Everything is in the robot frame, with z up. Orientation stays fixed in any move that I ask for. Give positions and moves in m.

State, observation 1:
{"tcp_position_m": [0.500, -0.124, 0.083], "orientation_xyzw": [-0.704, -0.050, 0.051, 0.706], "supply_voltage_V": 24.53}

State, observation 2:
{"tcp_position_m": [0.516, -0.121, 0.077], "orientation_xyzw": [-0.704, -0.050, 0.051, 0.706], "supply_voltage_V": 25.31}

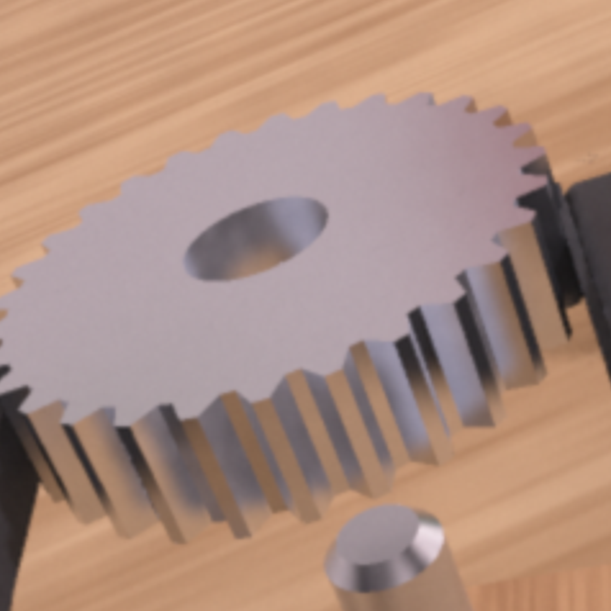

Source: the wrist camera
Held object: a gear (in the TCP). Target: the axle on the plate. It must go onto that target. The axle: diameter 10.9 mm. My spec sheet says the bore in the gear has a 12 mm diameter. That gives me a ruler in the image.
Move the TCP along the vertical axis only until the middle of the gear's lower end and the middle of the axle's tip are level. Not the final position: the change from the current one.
[0.000, 0.000, -0.020]
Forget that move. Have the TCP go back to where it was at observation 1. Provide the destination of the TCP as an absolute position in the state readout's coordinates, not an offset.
[0.500, -0.124, 0.083]
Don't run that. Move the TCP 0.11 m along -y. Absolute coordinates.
[0.516, -0.231, 0.077]
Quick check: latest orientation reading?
[-0.704, -0.050, 0.051, 0.706]
